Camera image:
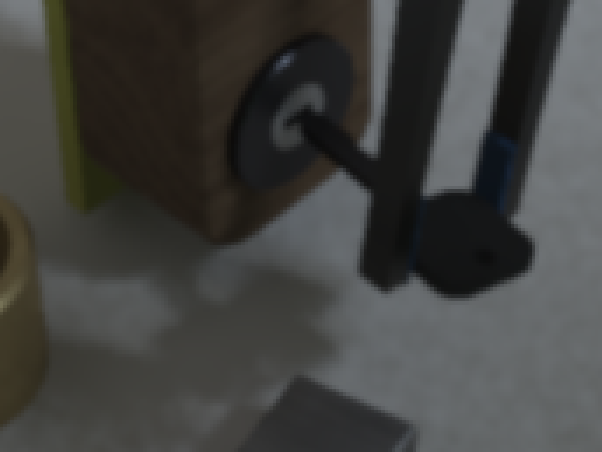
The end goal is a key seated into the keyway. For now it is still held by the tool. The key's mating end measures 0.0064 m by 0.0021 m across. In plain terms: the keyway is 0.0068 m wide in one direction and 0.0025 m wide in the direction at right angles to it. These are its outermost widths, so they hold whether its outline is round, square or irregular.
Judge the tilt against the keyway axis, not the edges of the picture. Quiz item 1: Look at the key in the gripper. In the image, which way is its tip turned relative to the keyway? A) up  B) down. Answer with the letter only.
A

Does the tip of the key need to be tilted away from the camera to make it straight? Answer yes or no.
no
